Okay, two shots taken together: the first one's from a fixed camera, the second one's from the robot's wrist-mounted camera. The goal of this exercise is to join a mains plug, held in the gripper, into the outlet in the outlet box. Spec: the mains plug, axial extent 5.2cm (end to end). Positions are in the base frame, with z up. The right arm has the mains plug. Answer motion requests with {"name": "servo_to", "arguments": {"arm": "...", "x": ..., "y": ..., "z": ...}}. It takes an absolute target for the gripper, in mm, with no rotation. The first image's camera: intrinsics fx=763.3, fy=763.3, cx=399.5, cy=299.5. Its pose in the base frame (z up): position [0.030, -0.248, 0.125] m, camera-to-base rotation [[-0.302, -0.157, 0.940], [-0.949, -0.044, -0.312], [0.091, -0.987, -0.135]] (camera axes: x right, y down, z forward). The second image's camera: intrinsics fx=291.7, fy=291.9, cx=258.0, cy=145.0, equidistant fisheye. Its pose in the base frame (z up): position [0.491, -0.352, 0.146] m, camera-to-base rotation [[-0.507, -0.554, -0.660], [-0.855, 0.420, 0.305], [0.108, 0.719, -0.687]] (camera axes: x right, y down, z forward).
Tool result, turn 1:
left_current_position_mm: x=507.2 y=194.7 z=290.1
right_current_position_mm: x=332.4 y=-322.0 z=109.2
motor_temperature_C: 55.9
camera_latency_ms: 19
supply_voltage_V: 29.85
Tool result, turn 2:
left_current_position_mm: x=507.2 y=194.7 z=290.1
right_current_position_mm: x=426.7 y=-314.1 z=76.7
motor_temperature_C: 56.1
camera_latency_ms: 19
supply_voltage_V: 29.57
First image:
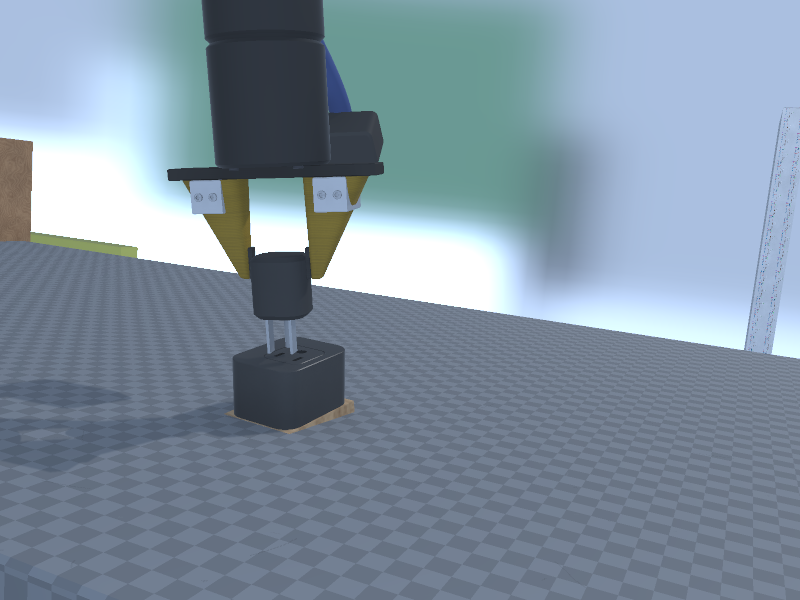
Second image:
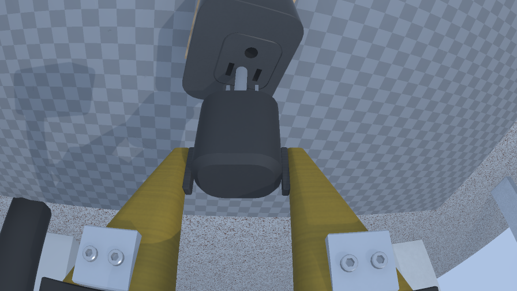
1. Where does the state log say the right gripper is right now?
x=426.7 y=-314.1 z=76.7
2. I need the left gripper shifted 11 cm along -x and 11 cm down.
{"name": "servo_to", "arguments": {"arm": "left", "x": 397.2, "y": 194.7, "z": 180.1}}
